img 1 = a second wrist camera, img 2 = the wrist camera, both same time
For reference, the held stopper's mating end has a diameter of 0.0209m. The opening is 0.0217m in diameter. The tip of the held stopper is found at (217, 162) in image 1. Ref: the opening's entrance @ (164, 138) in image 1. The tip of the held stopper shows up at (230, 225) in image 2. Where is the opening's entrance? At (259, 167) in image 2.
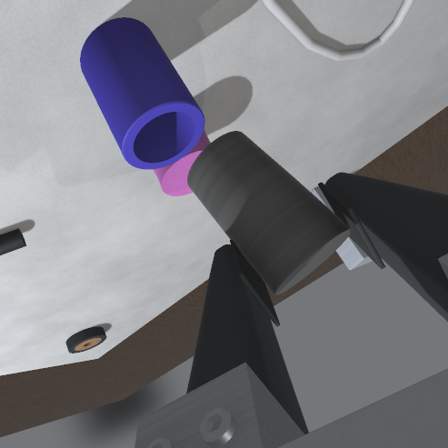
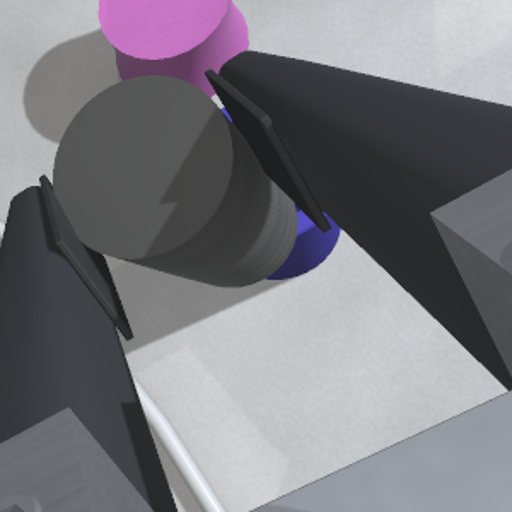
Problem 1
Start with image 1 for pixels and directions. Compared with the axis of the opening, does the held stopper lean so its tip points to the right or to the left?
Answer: Left
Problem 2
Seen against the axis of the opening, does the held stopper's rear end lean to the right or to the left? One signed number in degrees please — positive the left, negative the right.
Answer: -11
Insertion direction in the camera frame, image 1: [-0.42, -0.83, 0.38]
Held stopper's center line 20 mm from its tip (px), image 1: (268, 216)
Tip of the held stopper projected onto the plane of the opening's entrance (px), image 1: (175, 93)
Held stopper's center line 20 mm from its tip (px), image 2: (183, 195)
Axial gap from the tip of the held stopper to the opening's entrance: 26.5 mm
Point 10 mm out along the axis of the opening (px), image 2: (255, 150)
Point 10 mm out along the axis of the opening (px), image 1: (177, 161)
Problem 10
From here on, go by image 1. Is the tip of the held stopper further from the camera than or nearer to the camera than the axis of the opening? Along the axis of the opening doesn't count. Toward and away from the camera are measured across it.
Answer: Nearer
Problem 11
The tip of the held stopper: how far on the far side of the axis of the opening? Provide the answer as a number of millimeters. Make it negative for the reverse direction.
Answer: -14.9
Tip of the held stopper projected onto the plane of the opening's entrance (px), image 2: (246, 258)
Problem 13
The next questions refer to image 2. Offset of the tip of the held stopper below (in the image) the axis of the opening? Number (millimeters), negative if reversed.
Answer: +17.1
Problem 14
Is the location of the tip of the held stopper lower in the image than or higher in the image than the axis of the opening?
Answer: Lower
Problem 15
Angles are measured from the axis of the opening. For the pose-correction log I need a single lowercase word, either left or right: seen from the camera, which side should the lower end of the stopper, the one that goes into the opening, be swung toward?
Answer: left
